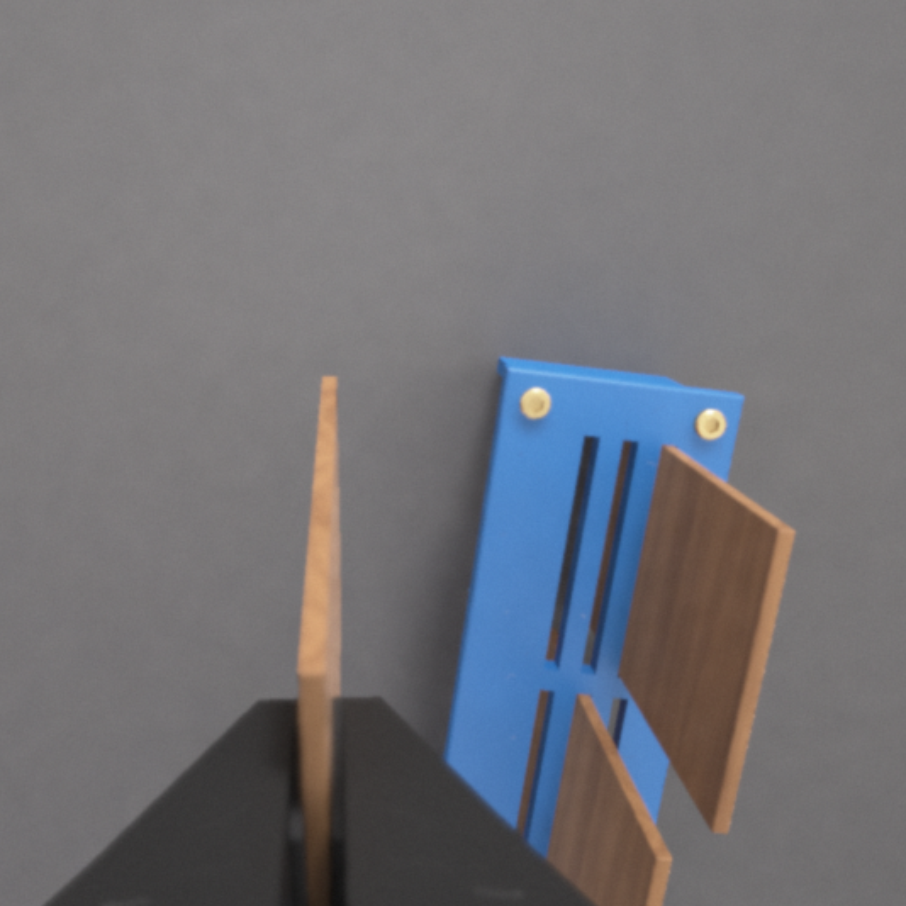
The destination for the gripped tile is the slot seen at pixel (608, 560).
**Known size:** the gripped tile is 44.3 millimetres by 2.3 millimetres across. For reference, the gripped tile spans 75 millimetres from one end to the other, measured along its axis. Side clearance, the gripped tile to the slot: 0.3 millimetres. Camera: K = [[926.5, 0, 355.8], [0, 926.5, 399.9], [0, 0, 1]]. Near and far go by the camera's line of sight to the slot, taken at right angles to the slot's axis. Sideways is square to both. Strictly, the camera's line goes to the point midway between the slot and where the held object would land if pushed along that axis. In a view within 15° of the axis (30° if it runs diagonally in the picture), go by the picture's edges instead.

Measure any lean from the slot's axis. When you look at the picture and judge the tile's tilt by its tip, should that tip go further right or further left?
The tip should go further left.
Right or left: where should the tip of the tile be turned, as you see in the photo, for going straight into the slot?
left
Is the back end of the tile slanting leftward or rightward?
It slants leftward.
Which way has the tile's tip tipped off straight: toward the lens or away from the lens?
Toward the lens, by 9°.
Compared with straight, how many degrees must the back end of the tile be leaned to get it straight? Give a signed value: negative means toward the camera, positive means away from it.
-9°
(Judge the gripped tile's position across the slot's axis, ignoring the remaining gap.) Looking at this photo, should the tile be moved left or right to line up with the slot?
It should be moved right.
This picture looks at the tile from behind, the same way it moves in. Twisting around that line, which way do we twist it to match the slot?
Clockwise.
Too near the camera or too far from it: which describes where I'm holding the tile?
Too near the camera.
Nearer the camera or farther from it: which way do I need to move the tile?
Farther from it.
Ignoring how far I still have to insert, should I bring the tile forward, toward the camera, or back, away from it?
I should bring it back.
